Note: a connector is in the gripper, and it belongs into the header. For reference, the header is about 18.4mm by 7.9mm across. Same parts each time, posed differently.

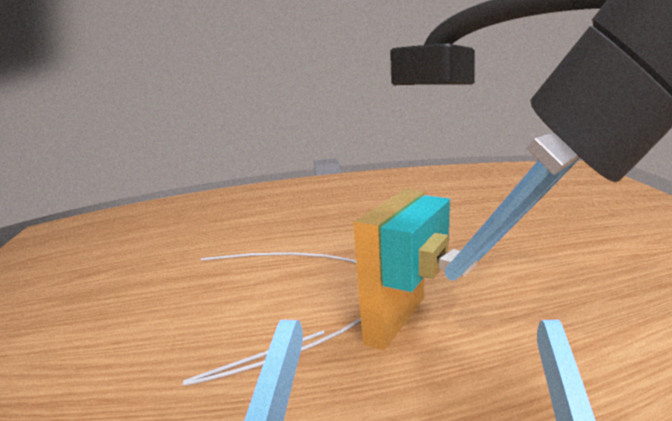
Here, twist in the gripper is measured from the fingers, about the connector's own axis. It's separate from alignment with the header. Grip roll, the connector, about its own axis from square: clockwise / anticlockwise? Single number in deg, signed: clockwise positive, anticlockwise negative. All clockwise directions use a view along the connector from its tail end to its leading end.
0
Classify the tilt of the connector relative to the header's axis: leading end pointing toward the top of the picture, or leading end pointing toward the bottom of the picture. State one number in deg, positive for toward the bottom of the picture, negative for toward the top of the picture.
-6
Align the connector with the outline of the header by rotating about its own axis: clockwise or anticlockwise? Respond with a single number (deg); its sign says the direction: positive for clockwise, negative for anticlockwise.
0
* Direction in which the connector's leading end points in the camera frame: [-0.83, -0.26, 0.49]

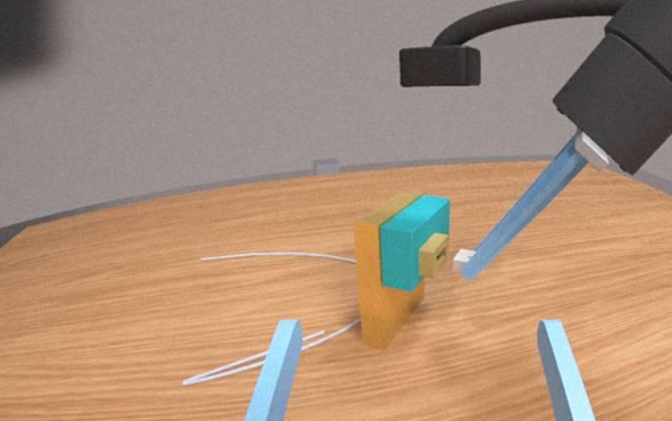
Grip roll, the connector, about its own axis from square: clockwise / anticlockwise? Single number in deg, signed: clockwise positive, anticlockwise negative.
0
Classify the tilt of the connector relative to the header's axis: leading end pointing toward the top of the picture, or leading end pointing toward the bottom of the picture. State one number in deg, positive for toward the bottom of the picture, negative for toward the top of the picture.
0
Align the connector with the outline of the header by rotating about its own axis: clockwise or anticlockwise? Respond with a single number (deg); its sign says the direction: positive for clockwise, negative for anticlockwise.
0
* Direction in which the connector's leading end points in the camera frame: [-0.93, -0.17, 0.33]

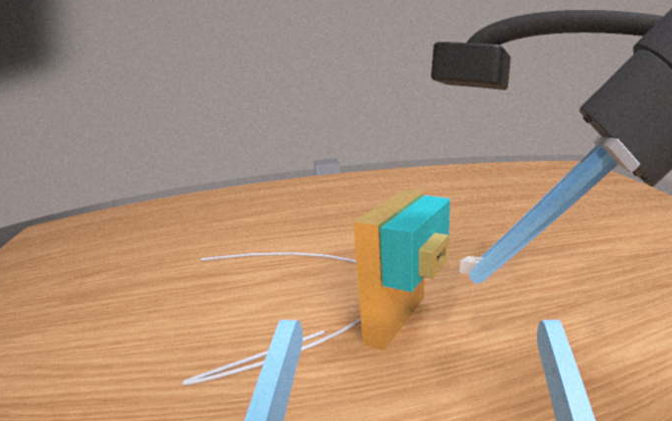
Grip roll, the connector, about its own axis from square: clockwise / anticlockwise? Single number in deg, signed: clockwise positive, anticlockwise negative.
7
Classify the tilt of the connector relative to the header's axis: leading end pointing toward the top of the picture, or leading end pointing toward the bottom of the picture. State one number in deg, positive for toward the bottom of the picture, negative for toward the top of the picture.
3
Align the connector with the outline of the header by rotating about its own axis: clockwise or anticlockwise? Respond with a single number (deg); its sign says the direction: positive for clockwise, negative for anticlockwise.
-14
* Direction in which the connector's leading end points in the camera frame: [-0.92, -0.11, 0.37]

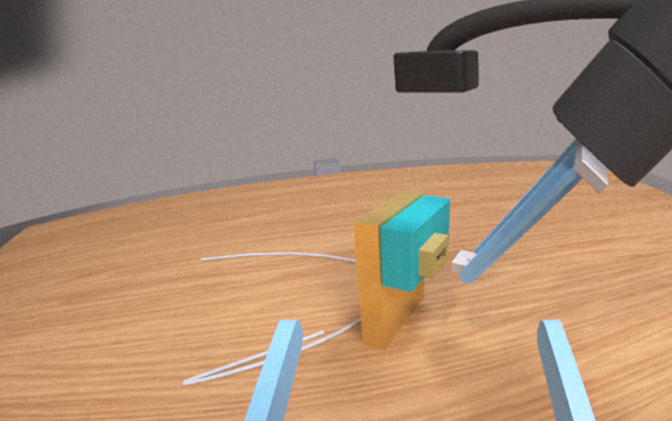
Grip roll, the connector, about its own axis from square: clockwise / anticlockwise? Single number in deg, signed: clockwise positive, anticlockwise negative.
0
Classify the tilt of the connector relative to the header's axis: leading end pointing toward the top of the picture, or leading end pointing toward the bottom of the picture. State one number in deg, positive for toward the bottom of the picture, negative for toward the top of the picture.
-3
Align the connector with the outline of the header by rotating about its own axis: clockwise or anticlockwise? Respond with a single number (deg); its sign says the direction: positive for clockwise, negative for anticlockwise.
4
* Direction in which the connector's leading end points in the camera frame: [-0.91, -0.23, 0.35]
